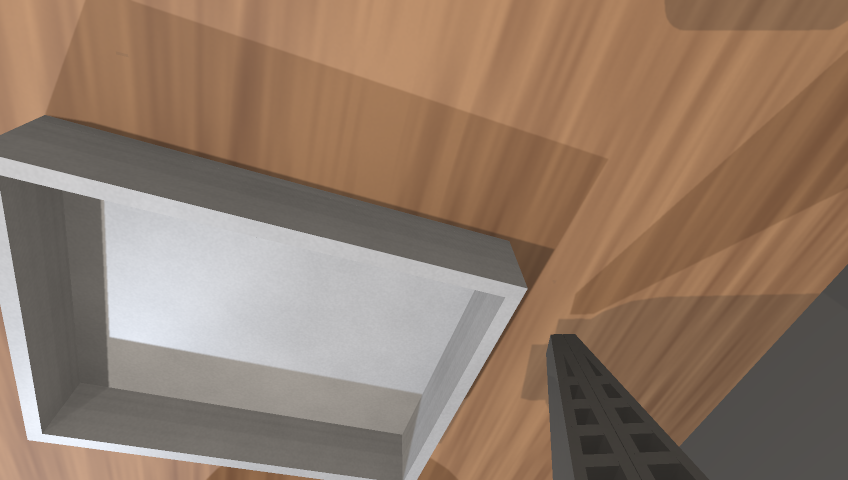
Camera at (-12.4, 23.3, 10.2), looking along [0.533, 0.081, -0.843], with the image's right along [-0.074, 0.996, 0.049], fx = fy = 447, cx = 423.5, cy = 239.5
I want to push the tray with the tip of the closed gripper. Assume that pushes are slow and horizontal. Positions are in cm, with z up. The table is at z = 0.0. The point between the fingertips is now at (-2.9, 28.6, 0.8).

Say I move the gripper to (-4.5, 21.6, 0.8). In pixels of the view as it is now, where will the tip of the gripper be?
(320, 296)

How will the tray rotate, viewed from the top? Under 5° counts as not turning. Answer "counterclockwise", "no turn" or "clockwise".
counterclockwise

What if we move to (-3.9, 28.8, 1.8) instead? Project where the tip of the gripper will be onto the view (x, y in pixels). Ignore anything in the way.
(588, 344)
